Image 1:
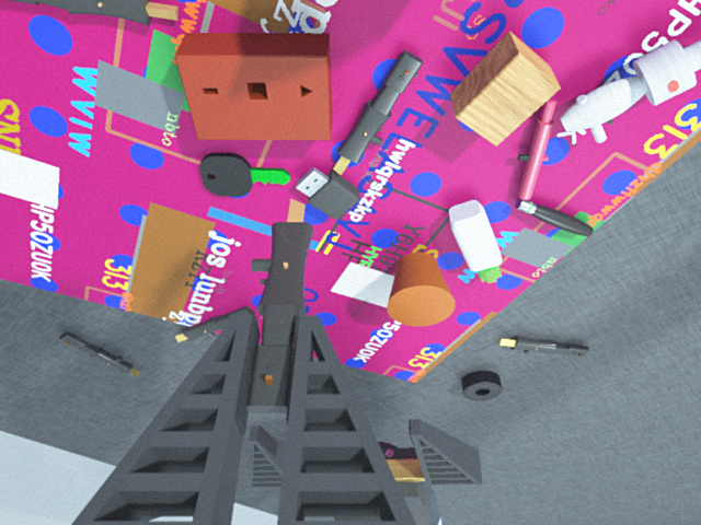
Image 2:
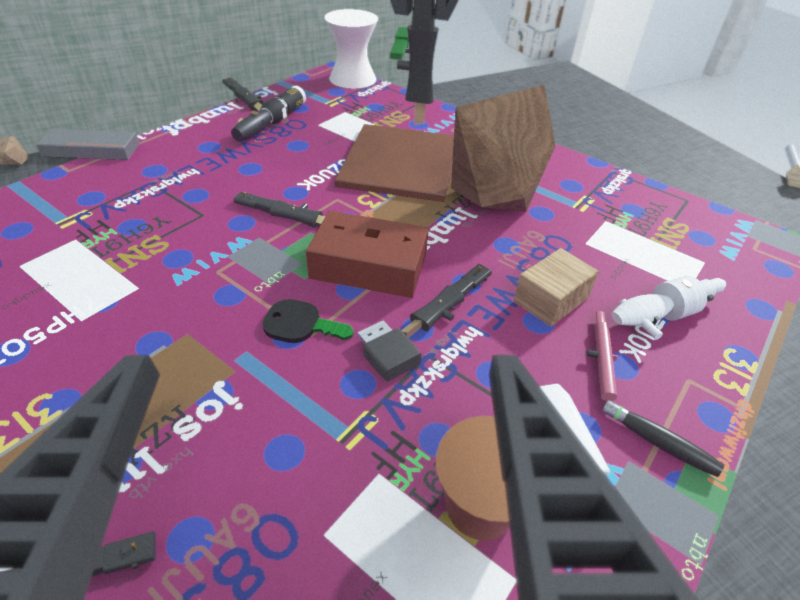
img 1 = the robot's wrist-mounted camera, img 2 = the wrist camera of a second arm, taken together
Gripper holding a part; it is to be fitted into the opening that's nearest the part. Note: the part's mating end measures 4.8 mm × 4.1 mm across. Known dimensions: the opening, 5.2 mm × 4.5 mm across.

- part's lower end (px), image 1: (296, 204)
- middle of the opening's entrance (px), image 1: (304, 91)
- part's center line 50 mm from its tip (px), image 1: (276, 350)
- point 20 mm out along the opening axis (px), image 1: (300, 120)
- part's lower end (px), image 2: (418, 122)
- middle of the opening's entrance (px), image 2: (406, 239)
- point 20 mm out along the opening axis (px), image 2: (408, 206)
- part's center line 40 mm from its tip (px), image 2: (423, 24)
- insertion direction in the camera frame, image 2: [-0.05, 0.72, 0.69]
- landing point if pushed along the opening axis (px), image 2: (410, 240)
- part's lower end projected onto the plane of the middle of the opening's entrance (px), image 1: (310, 93)
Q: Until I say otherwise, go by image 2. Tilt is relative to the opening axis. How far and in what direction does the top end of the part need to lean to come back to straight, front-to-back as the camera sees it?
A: 2° away from the camera
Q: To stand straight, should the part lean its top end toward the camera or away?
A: away
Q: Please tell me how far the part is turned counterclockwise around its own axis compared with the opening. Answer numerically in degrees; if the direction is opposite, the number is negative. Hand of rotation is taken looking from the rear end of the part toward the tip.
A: 0
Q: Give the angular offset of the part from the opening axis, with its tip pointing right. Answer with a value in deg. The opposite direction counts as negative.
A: 1
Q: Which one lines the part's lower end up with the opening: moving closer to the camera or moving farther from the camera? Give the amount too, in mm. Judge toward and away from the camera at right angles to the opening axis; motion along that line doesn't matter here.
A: farther, 1 mm
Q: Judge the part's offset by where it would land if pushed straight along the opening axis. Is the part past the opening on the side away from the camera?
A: No
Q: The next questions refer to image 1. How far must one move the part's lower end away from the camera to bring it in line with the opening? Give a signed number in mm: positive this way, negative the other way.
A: 0
